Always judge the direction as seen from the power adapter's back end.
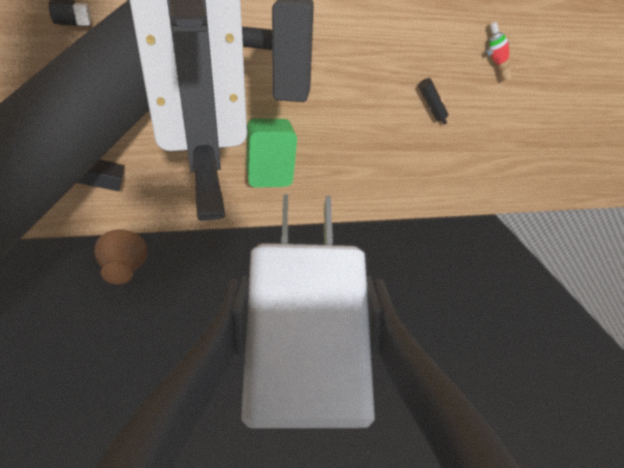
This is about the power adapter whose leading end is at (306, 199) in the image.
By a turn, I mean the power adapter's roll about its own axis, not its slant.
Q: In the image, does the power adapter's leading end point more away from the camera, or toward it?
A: Away
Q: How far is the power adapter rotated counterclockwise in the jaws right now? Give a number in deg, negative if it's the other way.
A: -4.4
